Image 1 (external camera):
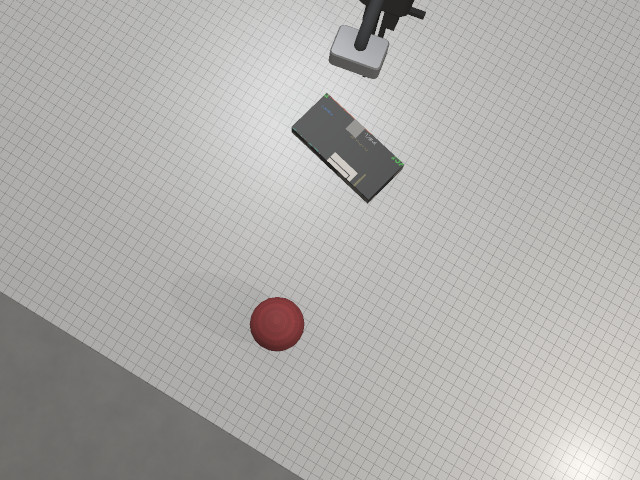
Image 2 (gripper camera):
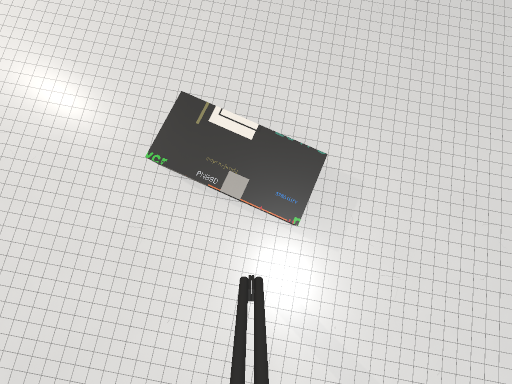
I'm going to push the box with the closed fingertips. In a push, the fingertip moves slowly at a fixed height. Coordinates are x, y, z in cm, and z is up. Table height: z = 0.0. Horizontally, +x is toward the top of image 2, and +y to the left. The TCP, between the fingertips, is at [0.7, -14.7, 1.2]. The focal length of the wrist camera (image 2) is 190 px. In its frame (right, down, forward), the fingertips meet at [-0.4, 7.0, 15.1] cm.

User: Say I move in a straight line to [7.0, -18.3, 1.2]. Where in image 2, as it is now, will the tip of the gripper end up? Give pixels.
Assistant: [294, 200]

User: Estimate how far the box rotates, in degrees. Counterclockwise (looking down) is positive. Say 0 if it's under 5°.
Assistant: 14
